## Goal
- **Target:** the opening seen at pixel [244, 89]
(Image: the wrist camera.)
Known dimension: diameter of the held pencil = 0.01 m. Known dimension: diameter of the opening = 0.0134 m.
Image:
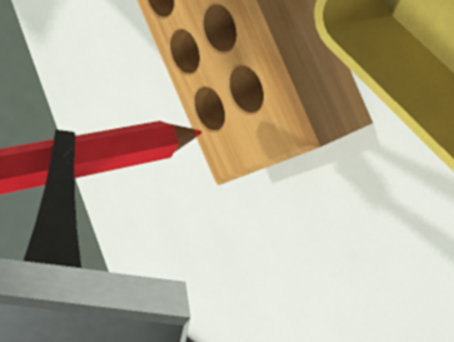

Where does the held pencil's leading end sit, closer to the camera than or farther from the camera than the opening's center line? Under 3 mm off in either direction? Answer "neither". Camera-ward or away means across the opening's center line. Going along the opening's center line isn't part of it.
neither
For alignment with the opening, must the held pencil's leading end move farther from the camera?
Yes
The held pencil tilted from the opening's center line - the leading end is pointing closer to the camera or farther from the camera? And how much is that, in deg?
Farther, 7°
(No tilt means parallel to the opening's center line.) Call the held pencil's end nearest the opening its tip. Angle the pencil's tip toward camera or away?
toward
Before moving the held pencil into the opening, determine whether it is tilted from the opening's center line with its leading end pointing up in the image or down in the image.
Down
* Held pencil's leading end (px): [200, 132]
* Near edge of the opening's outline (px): [259, 83]
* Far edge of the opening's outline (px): [230, 95]
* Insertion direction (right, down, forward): [0.80, -0.33, 0.50]
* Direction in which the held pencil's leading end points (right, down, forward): [0.79, -0.17, 0.59]
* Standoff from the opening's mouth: 20.6 mm
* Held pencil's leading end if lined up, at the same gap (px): [187, 111]
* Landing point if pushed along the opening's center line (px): [257, 109]
